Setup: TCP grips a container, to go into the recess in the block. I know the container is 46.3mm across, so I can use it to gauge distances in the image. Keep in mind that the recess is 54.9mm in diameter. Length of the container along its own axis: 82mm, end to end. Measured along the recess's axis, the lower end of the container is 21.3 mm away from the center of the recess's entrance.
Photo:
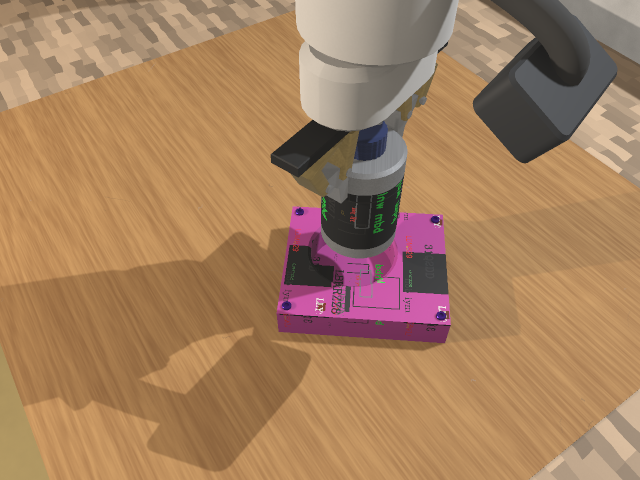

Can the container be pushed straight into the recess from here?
Yes. It's lined up and straight, so slide it straight in.
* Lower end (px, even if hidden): (357, 231)
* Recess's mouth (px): (352, 250)
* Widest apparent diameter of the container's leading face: 68 px
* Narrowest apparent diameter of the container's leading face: 51 px
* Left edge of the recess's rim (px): (310, 247)
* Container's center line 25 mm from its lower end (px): (359, 203)
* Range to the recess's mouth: 38.1 cm
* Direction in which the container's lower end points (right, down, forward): [0.00, 0.64, 0.77]
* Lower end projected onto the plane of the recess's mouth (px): (356, 252)
